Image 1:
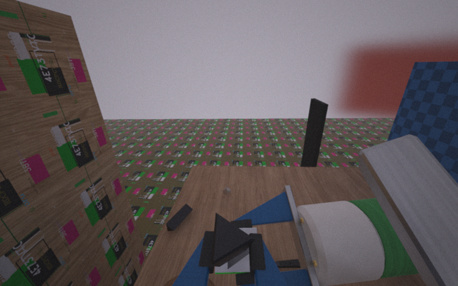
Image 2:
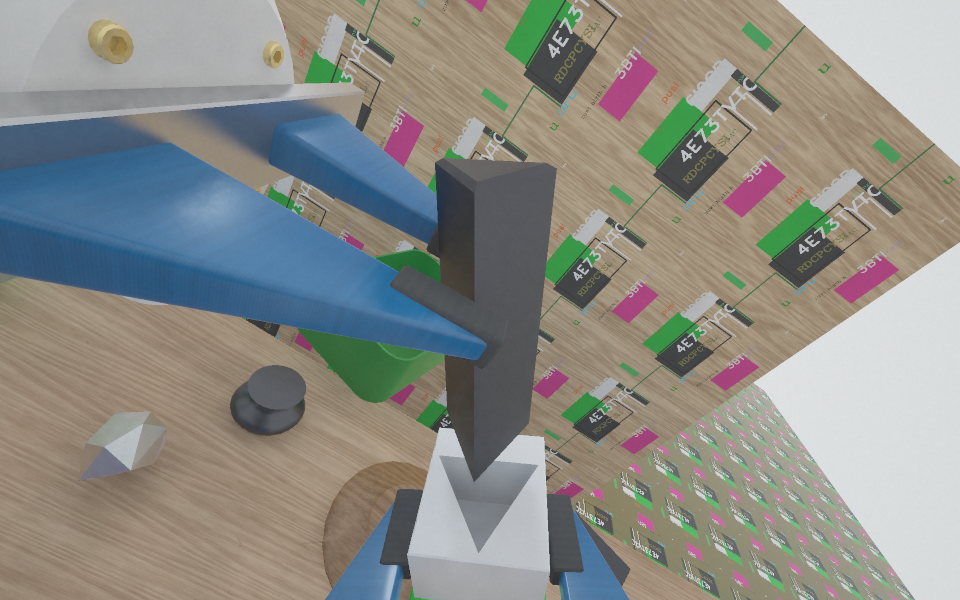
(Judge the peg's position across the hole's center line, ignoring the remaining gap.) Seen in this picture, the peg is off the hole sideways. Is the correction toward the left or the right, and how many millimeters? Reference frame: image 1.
Toward the right, 7.0 mm

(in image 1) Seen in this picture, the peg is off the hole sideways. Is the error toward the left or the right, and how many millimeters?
Toward the left, 7.0 mm

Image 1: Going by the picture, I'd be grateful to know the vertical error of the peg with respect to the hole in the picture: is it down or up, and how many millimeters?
Down, 1.6 mm

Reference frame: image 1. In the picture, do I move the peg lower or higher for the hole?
Move it higher in the picture.

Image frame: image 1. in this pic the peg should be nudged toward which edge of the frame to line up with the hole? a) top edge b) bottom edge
a

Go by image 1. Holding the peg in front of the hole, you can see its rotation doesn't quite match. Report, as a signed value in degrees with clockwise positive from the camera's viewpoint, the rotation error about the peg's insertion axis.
+3.9 degrees

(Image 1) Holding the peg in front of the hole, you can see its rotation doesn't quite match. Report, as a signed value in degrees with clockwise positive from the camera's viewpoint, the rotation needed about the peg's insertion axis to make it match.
-3.9 degrees

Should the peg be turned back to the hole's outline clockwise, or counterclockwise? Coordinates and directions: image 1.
counterclockwise
